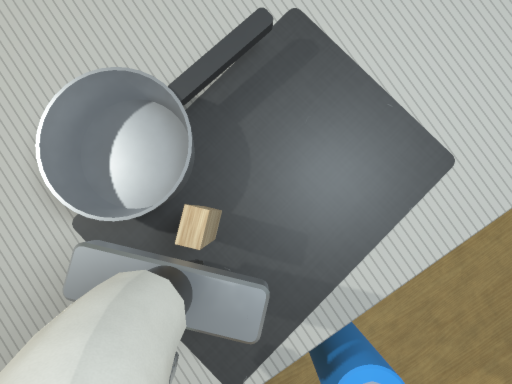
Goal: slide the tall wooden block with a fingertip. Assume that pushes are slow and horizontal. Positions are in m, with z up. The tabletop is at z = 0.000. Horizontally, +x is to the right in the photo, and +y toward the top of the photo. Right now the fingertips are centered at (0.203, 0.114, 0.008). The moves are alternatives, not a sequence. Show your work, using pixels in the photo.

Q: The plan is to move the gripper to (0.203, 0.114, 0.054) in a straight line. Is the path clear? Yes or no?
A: Path of the gripper's tip: (199, 262) to (191, 270)
Height above the table: 0.008 m to 0.054 m
Nothing is in the way.
Answer: Yes

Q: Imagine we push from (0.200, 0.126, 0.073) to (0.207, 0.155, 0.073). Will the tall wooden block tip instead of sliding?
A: Center of mass: (202, 224)
Path: (184, 261) to (192, 231)
The push is 0.073 m up, and the edge of the base is 0.018 m past the center of mass.
Tipping takes table friction over about 0.2, and most tables have more.
Answer: Yes
